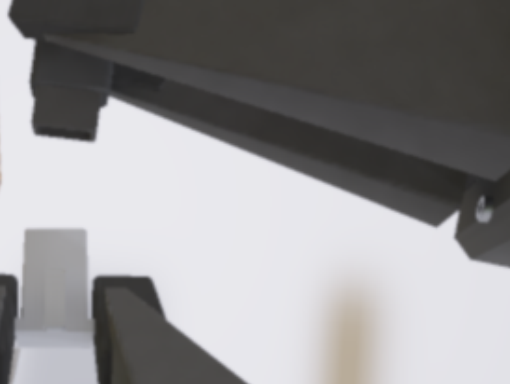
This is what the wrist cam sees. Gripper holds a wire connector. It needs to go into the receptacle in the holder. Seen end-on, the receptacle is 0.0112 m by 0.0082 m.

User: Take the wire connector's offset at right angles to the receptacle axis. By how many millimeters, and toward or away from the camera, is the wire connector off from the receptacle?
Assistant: 22.4 mm toward the camera.
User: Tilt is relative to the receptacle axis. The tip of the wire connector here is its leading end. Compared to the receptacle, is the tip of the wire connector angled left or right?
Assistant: Left.
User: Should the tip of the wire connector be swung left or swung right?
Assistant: It should be swung right.
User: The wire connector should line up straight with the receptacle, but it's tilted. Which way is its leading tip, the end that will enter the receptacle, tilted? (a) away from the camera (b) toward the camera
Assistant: a
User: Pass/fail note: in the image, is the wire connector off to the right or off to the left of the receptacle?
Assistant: Off to the right
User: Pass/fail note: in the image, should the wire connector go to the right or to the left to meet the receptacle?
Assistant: To the left
